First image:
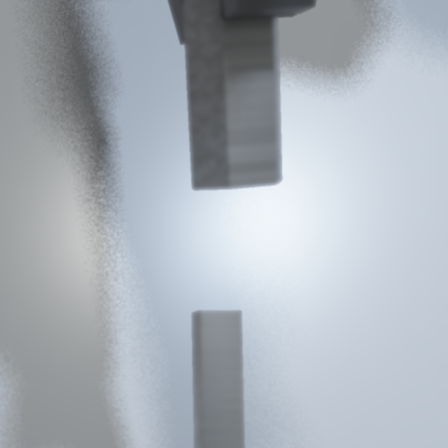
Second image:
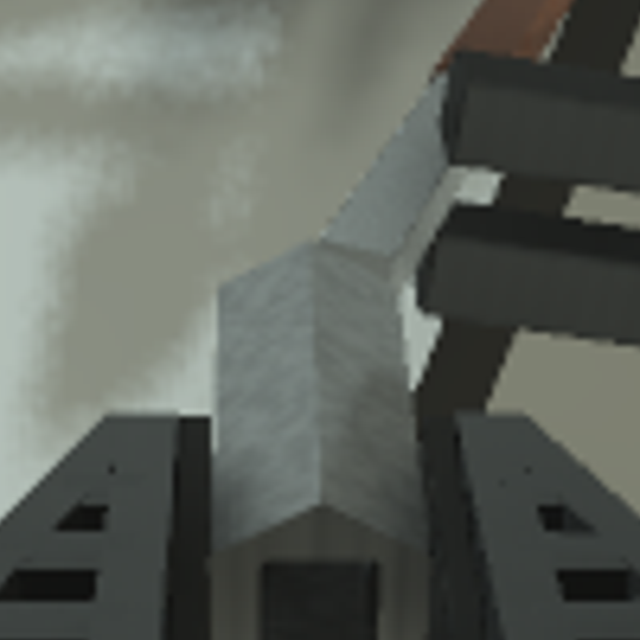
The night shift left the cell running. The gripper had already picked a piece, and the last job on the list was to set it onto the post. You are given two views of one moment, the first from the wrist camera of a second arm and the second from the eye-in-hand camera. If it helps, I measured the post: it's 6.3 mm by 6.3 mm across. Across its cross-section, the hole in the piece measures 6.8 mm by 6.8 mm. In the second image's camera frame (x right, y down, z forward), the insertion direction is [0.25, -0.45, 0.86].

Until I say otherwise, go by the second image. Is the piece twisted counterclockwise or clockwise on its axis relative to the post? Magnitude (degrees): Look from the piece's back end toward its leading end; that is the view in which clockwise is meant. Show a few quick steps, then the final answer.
Across its leading end, its midline runs from (218, 330) to (396, 330)
Matched to the post, that would run from (219, 319) to (394, 340)
So it's rolled about 8° counterclockwise
So: 8° counterclockwise
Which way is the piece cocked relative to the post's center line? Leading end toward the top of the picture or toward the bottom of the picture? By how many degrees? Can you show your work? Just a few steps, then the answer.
Leading end at (307, 330)
30 mm back along its center line: (318, 574)
If it were straight, that would be at (187, 515)
The difference has a component of 53.2 px toward the bottom of the picture
At about 15.51 px/mm, that's 53.2 / 15.51 = 3.4 mm
Its back end leans asin(3.4 / 30) = 7° that way, so its leading end points toward the top of the picture
So: 7° up
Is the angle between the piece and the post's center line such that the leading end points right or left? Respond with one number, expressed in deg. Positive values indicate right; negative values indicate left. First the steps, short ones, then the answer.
Leading end at (307, 330)
30 mm back along its center line: (318, 574)
If it were straight, that would be at (187, 515)
The difference has a component of 126.3 px right
At about 16.99 px/mm, that's 126.3 / 16.99 = 7.4 mm
Its back end leans asin(7.4 / 30) = 14° that way, so its leading end points left
So: -14
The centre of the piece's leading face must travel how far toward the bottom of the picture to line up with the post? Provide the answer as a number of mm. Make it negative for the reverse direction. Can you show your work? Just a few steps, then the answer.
Leading end at (307, 330), post at (349, 285)
Gap along the axis ≈ 18.8 mm
Pushed straight on, it lands at (362, 244)
Its miss has a component of 41.7 px toward the top of the picture
Scale that way ≈ 12.09 px/mm
Offset = 41.7 / 12.09 = 3.4 mm
So: 3.4
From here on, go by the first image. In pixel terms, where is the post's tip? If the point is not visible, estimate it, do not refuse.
(215, 311)
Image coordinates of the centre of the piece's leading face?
(237, 186)
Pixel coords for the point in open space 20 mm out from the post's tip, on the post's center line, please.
(213, 179)
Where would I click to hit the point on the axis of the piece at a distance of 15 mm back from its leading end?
(233, 82)
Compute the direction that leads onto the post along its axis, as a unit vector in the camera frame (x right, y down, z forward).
[0.01, 1.00, -0.07]
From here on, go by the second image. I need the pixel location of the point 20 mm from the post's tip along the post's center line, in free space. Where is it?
(289, 380)
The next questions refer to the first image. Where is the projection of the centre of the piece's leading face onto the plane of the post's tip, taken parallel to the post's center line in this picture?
(240, 311)
